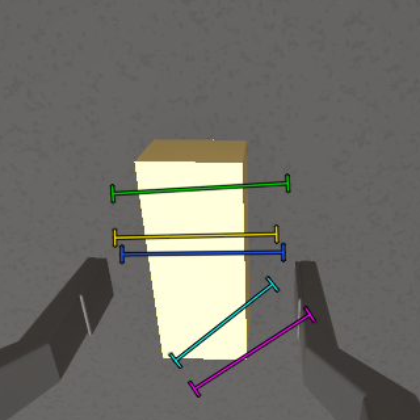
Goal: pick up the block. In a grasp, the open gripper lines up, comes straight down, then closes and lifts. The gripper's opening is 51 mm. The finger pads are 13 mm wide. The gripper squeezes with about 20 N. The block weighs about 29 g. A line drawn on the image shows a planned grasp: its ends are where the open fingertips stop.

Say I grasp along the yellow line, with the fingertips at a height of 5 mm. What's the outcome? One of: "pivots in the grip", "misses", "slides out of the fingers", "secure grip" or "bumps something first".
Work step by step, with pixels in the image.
Open fingertips: (114, 237) and (276, 234)
Way in: clear.
The fingers overlap it by 12 mm from their tips.
Width at the pads: 27 mm
Once gripped, the pads press on it head-on.
Weight: about 29 g
Center of mass: (202, 255), 5 mm horizontally from the middle of where it's gripped
The pads can hold that.
Answer: secure grip
